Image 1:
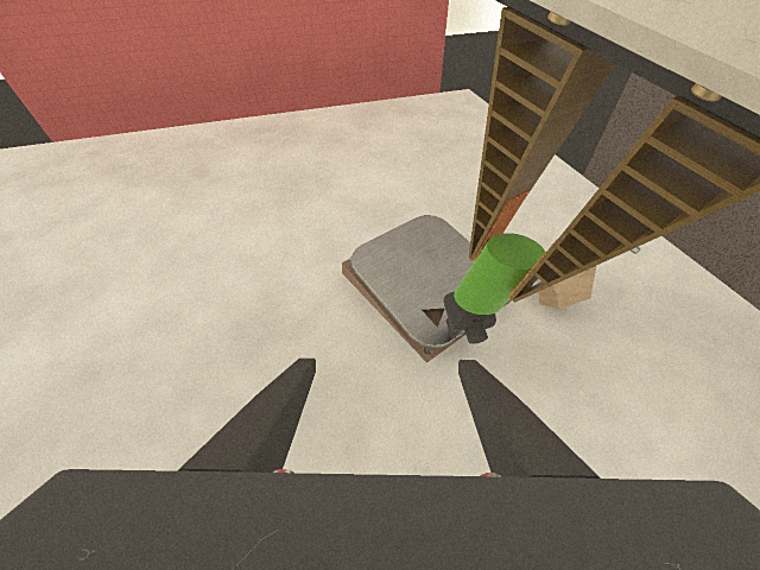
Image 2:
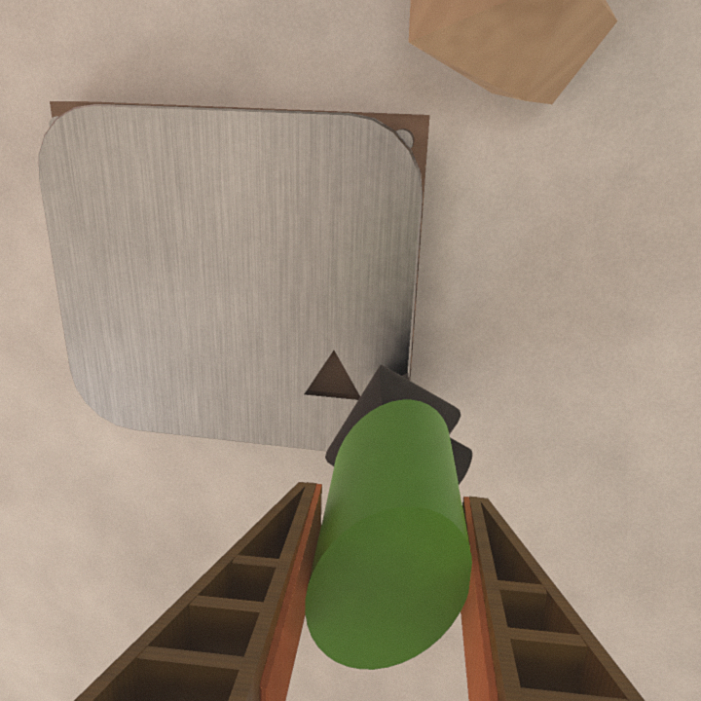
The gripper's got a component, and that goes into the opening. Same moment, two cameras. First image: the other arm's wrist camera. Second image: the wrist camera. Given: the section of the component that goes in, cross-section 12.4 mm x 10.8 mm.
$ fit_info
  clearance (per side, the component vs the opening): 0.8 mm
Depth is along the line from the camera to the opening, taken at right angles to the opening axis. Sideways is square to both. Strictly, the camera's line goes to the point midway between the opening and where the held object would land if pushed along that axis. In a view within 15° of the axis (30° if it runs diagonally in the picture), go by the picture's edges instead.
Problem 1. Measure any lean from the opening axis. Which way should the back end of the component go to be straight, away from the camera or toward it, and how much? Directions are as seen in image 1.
Toward the camera, 3 degrees.
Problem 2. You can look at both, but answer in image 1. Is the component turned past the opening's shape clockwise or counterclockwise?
clockwise
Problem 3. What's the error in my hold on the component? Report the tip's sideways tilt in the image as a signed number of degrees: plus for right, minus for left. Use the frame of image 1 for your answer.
-6°
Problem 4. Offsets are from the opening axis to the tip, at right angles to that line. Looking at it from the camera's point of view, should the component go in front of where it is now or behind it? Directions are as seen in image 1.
behind
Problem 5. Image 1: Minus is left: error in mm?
13.9 mm
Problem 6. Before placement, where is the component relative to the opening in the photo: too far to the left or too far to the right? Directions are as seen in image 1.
It's too far to the right.
